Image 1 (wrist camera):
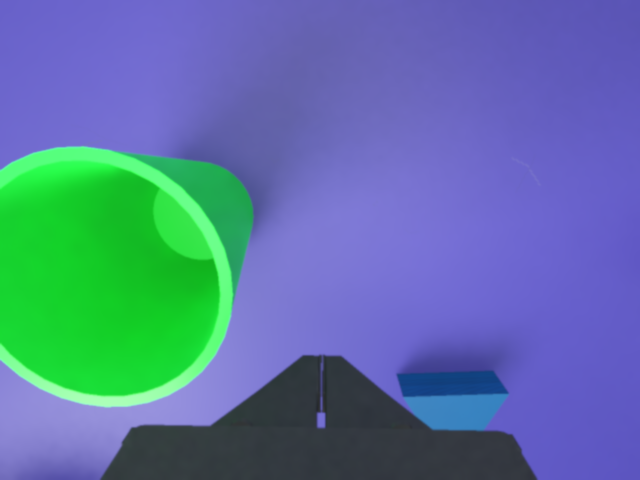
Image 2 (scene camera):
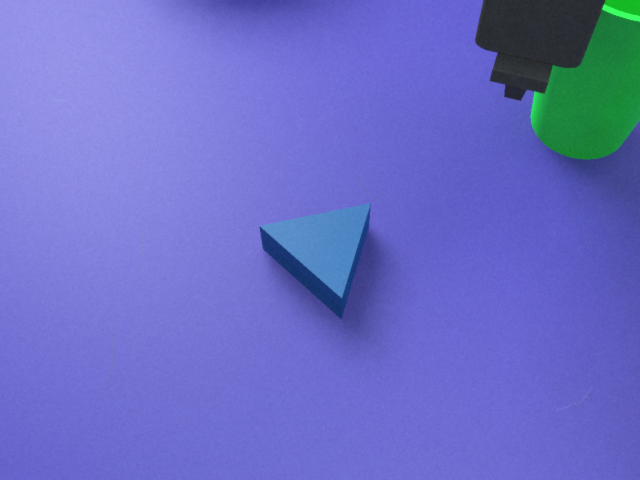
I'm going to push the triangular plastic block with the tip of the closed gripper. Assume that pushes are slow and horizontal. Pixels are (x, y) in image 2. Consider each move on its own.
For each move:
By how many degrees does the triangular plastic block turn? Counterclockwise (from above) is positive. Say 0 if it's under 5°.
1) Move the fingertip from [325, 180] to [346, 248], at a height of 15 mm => -45
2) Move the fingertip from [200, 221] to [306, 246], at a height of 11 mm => 0
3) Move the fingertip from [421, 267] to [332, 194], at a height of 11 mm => 44
